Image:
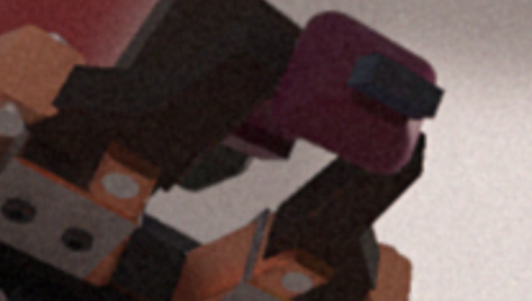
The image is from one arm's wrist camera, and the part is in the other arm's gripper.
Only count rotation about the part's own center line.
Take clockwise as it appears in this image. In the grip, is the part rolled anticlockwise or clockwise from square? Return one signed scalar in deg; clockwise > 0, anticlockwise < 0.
-8.8
